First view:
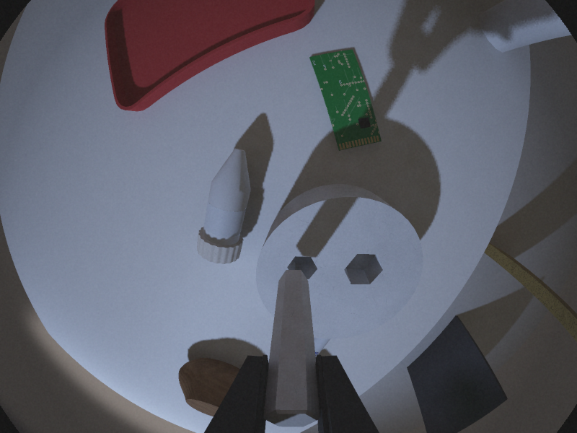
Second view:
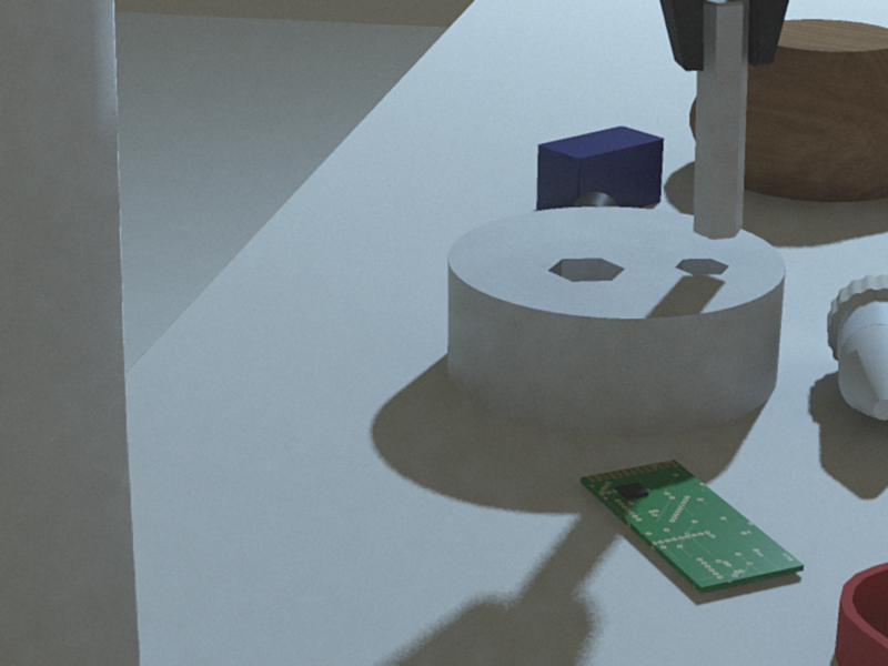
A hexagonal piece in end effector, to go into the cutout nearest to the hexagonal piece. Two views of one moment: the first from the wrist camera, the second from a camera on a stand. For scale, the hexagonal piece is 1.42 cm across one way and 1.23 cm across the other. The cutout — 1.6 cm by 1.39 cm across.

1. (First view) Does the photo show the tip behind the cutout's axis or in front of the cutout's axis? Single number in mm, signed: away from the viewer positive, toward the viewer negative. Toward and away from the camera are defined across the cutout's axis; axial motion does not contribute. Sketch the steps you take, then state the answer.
The first view: tip at x=293, y=280, cutout at x=302, y=268
The second view: tip at x=717, y=231, cutout at x=702, y=266
Let g be the gap along the axis, d the offset away from the first view's camera, and s the offset to the right in the first view
s ≈ -4.1 mm
In the first view it looks 6.0 mm out along the axis: 0.54 g + 0.84 d + 0.03 s = 6.0
In the second view it looks 10.1 mm out along the axis: 0.94 g + 0.32 d - 0.08 s = 10.1
Solving: g = 10.1 mm, d = 0.8 mm
Answer: 0.8
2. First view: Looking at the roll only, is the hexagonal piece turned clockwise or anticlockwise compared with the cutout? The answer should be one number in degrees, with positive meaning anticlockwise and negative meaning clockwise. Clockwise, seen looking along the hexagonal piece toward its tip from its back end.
2
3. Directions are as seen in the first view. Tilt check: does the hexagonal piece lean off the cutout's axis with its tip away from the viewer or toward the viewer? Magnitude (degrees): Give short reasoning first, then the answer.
If it were straight, the hexagonal piece would be seen about 36° from end-on
It's seen about 33° from end-on
Its back end leans 36 - 33 = 3° toward the viewer, so its tip points away from the viewer
Answer: 3 degrees away
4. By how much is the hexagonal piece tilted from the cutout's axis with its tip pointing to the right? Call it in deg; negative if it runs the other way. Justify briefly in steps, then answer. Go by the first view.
Tip at x=293, y=280
50 mm back along its center line: x=292, y=366
If it were straight, that would be at x=284, y=371
The difference has a component of 7.8 px to the right
At about 3.34 px/mm, that's 7.8 / 3.34 = 2.3 mm
Its back end leans asin(2.3 / 50) = 3° that way, so its tip points to the left
Answer: -3
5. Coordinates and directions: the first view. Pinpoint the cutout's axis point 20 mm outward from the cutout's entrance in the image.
x=301, y=292
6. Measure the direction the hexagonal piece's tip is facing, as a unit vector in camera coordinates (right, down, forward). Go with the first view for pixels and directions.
[0.03, -0.30, 0.96]
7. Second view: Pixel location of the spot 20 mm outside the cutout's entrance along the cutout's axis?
x=706, y=199
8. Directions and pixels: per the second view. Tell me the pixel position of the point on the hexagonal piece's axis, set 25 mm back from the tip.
x=720, y=148
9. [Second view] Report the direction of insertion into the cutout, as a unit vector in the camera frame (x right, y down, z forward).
[0.00, 0.93, 0.37]
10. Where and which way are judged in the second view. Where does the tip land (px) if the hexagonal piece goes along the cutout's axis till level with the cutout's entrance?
x=715, y=265
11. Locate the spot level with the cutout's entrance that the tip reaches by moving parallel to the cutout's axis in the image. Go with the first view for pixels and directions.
x=294, y=268
